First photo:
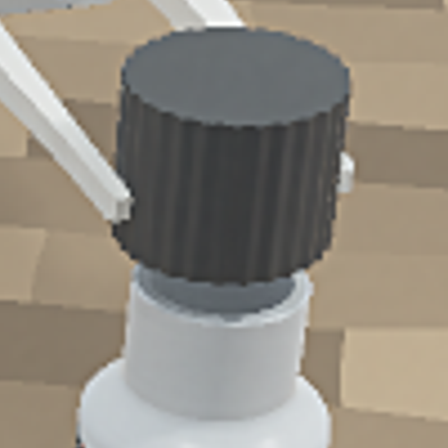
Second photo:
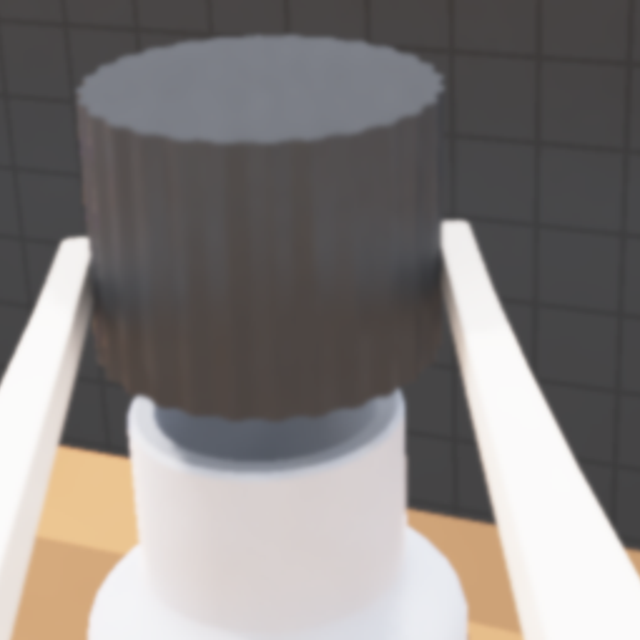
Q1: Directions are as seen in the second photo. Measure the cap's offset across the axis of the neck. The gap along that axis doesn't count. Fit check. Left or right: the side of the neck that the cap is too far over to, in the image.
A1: Right

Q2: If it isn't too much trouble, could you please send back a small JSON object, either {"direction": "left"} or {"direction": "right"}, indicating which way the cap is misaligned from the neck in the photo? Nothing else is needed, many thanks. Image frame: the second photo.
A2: {"direction": "right"}

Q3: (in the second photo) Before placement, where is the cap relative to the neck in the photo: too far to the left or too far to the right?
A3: It's too far to the right.

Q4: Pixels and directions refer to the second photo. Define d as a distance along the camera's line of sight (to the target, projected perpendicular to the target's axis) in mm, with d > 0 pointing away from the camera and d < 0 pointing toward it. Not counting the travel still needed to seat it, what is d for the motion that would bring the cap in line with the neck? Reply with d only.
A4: 1

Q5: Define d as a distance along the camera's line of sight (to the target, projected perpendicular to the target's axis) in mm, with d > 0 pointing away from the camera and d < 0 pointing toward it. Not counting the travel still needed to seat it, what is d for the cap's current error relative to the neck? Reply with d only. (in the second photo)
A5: -1
